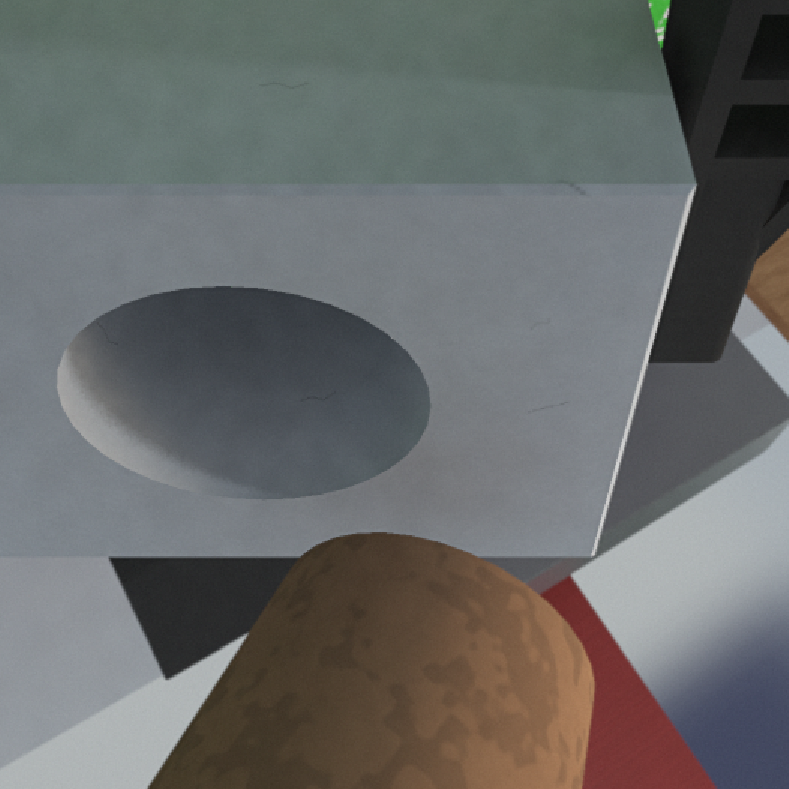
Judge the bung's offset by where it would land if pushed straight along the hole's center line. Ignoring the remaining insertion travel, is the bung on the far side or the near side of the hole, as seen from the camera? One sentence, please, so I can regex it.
It is on the far side.
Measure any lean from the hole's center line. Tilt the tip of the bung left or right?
Left
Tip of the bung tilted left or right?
Right
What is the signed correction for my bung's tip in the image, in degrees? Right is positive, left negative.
-20.0°
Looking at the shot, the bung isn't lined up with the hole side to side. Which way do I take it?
Left
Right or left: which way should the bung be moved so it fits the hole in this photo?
left
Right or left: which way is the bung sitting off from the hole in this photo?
right
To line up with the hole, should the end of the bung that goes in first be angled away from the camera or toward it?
toward
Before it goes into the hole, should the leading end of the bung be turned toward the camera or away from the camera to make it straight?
toward
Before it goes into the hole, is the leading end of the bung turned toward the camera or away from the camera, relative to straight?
away
